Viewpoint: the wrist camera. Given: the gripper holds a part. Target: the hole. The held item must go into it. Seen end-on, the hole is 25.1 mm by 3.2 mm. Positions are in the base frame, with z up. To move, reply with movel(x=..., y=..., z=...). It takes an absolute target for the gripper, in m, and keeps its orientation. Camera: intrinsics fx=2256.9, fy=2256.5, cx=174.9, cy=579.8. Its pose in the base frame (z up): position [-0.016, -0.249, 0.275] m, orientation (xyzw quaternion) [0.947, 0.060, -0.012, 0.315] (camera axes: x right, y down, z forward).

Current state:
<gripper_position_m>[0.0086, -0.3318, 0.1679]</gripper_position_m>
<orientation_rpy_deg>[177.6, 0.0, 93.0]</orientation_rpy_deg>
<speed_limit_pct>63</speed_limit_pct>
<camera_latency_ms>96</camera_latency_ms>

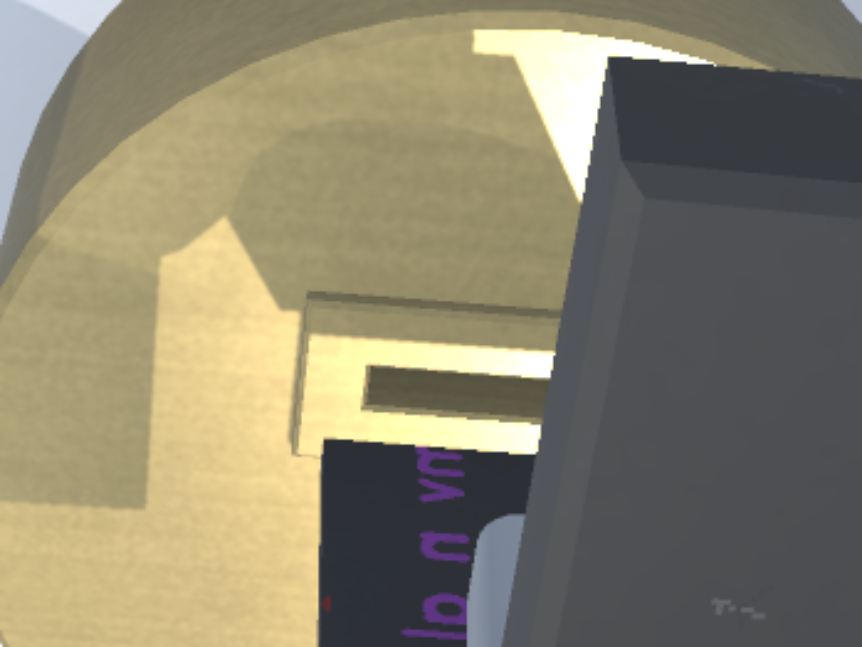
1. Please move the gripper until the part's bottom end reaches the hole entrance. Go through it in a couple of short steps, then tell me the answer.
Now at [0.0086, -0.3318, 0.1679]
Move by [0.0038, 0.0001, -0.0086]
x: 0.0086 + 0.0038 = 0.0124
y: -0.3318 + 0.0001 = -0.3317
z: 0.1679 - 0.0086 = 0.1593
=> movel(x=0.0124, y=-0.3317, z=0.1593)

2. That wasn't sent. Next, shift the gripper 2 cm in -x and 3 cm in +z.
movel(x=-0.0114, y=-0.3318, z=0.1979)
